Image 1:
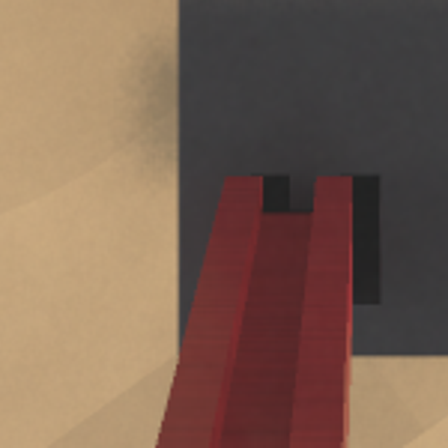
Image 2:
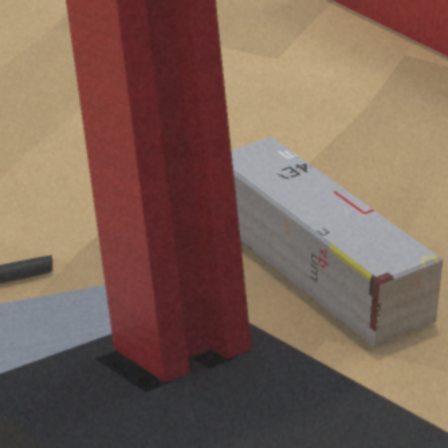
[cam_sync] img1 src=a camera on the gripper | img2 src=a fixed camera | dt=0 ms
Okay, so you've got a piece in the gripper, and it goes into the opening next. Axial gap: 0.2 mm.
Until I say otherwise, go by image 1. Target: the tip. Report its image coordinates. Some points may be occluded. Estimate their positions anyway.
(289, 239)
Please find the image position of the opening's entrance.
(315, 239)
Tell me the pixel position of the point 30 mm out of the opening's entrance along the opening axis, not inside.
(307, 343)
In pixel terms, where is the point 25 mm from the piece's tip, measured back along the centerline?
(278, 321)
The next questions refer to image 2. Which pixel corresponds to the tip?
(182, 350)
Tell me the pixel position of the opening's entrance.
(164, 358)
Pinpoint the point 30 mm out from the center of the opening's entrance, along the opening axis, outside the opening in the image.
(139, 172)
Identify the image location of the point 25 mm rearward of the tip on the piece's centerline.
(163, 197)
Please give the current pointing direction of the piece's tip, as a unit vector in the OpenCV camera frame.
[0.14, 0.89, 0.44]
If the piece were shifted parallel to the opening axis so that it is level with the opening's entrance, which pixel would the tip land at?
(182, 352)
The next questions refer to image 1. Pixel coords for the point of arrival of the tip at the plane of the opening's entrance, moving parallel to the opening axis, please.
(289, 238)
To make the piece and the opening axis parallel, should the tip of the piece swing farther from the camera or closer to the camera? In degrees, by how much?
0°
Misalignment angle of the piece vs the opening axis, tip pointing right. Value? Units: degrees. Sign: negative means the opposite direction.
0
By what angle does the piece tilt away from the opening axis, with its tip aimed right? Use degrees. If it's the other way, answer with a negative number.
0
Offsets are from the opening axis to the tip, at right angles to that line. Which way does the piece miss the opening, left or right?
left
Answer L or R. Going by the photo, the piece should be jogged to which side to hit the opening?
R
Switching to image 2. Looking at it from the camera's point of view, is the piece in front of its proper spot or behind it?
behind
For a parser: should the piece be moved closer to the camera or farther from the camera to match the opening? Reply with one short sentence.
It should be moved closer to the camera.
